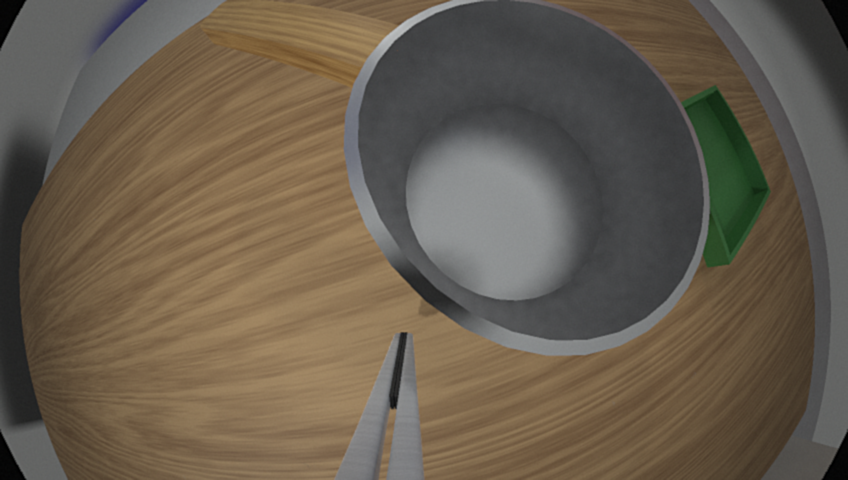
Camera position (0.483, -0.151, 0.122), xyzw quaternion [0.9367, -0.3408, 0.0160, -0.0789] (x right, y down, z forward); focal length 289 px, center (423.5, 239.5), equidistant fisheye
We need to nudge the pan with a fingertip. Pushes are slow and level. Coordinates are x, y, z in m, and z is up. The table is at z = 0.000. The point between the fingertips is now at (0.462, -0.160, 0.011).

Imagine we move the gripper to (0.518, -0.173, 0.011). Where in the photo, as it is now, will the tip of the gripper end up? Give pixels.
(534, 269)

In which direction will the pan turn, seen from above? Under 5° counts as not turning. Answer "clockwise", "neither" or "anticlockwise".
anticlockwise
